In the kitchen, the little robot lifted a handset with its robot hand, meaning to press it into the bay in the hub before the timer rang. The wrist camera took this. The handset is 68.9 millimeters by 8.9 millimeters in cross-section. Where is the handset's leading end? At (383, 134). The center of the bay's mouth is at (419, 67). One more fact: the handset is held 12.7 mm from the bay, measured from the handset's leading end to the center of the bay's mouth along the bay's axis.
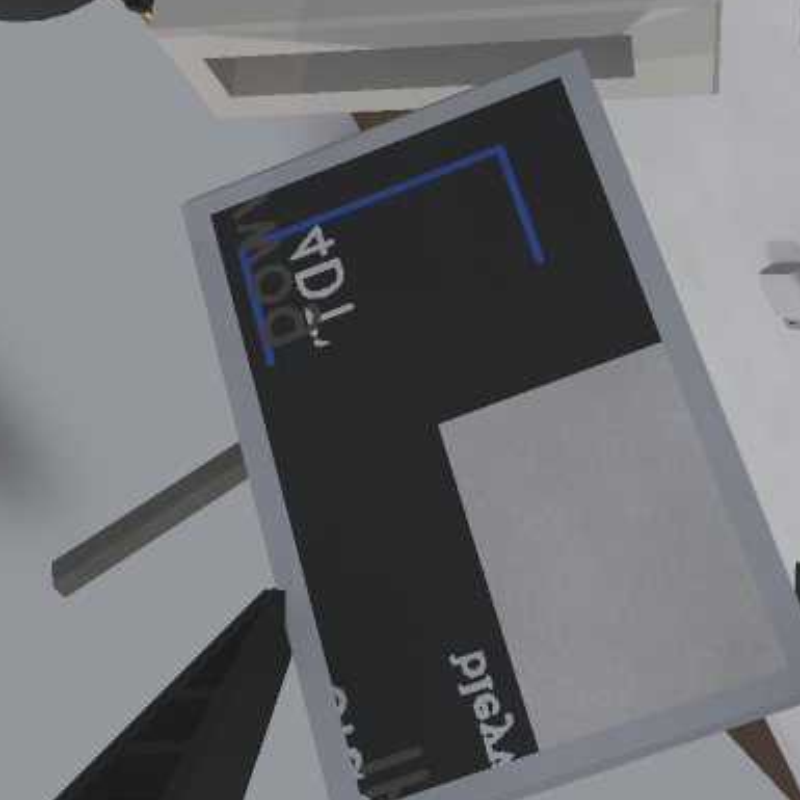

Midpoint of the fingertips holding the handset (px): (542, 604)
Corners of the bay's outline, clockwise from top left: (202, 58), (631, 34), (635, 77), (230, 97)
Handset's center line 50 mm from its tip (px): (471, 410)
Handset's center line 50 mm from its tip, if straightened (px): (357, 428)
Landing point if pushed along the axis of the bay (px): (389, 66)
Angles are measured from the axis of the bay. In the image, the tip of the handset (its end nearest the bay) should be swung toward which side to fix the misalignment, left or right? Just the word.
right
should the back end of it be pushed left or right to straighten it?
left
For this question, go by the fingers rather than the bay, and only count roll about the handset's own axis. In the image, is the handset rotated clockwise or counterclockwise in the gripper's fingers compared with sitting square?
counterclockwise
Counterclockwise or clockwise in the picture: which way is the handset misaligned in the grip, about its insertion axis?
counterclockwise
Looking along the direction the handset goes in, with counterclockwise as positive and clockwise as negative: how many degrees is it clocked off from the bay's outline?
2°
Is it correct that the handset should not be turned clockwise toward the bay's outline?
No
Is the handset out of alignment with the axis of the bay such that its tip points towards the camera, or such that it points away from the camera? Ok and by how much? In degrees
Away, 6°
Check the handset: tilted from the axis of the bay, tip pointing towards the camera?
No
